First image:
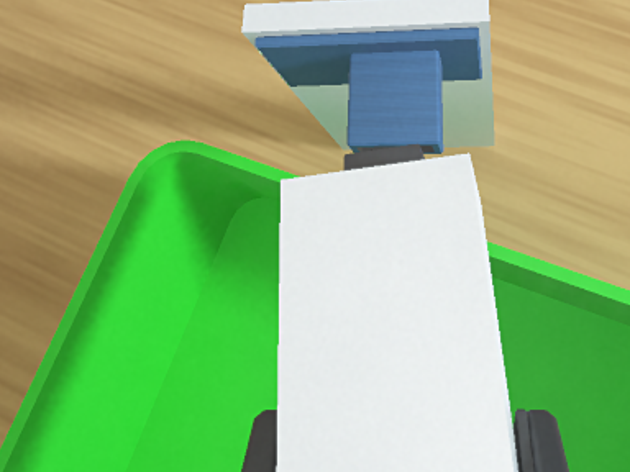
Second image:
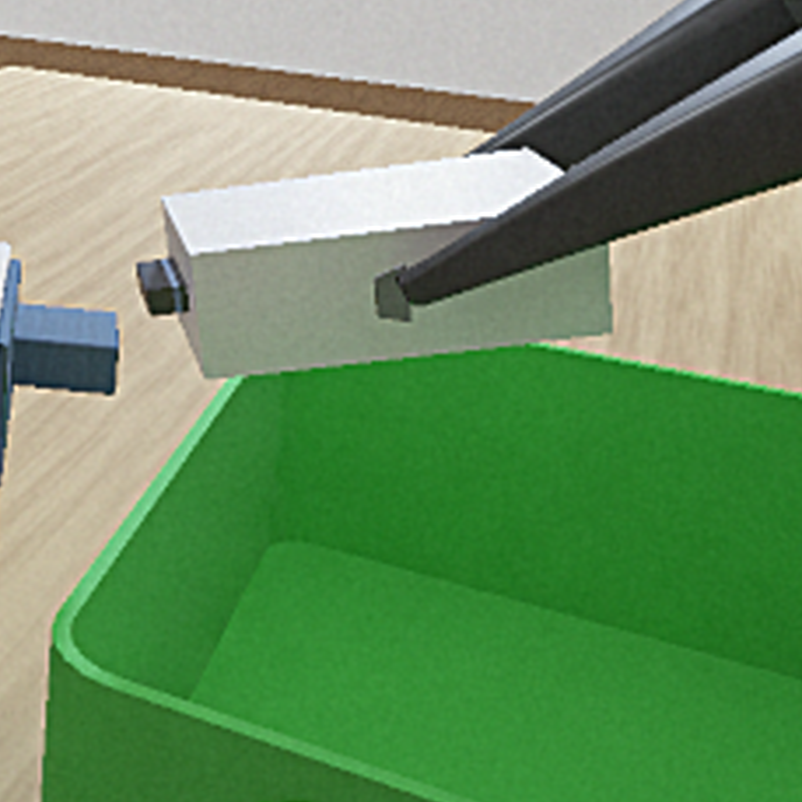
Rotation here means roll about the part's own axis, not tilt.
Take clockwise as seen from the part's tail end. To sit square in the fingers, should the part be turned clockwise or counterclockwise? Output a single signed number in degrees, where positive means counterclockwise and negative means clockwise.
-9
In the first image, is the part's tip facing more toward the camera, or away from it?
away
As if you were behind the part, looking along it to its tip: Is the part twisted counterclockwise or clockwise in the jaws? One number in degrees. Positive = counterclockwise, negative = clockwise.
+9
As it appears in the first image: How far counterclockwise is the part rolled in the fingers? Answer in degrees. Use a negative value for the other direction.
+9
